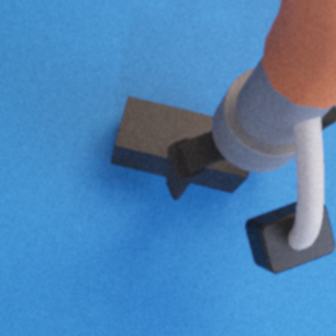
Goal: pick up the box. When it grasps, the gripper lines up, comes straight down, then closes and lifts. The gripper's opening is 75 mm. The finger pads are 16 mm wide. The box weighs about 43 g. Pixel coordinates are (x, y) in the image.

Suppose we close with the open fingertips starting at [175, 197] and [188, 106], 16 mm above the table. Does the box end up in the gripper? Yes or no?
Yes
